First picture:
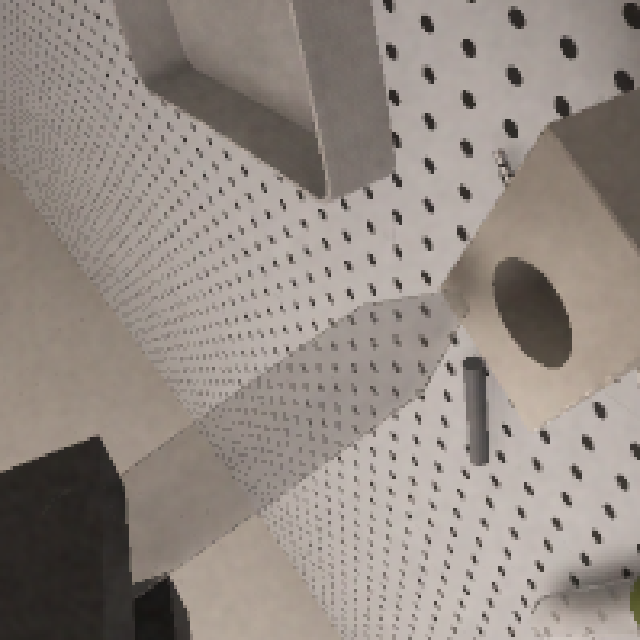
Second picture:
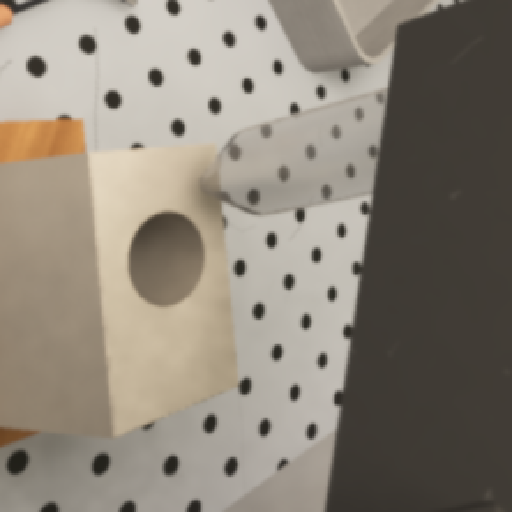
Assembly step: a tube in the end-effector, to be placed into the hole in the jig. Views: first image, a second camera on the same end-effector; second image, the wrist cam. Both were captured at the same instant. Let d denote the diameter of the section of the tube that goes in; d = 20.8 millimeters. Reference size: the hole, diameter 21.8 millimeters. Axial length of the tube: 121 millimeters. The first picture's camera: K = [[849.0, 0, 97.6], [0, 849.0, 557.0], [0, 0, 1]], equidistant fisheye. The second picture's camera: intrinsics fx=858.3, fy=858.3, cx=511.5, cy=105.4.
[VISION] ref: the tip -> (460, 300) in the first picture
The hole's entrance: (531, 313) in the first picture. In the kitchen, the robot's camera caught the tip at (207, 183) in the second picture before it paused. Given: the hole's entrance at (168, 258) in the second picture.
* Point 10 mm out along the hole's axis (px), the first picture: (491, 335)
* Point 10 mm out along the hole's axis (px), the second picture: (199, 257)
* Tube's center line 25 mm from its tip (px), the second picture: (277, 166)
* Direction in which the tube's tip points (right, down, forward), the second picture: [-0.82, 0.20, 0.53]
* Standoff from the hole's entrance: 0.002 m
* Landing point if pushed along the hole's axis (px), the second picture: (200, 184)
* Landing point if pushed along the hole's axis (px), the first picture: (468, 295)

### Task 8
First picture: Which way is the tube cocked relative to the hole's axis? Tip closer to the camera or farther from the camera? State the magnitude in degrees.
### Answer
4° closer

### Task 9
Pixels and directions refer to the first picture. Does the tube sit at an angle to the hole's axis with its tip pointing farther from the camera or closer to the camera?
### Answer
Closer

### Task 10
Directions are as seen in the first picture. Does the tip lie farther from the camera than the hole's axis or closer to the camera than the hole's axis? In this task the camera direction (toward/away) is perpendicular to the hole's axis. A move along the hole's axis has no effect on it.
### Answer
Farther

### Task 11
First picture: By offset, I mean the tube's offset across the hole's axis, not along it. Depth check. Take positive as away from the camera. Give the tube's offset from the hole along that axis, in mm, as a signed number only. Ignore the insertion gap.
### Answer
+18

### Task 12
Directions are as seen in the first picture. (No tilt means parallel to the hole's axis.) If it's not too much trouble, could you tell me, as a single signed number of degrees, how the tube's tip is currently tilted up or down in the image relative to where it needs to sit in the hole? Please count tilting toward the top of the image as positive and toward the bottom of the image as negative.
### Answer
+7°

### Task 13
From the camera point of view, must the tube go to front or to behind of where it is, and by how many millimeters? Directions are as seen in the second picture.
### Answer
To front, 10 mm

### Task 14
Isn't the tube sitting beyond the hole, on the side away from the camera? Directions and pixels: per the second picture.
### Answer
Yes
